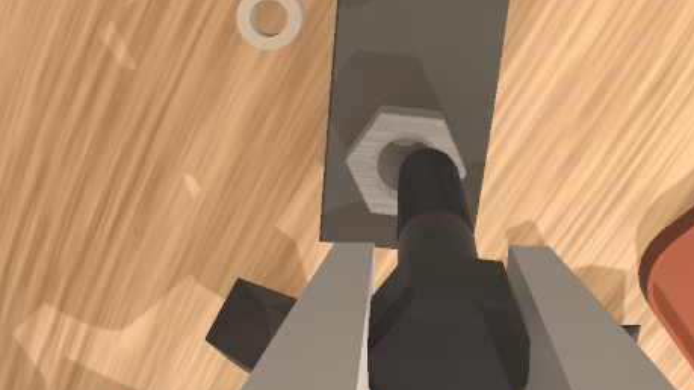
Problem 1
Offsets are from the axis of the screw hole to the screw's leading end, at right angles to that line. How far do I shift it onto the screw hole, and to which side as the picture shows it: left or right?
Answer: 6.0 mm to the left
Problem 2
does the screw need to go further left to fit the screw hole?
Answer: yes
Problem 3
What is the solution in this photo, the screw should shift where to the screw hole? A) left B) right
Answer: A
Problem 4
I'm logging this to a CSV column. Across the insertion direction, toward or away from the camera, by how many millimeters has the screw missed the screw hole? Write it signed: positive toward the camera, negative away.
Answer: 3.4
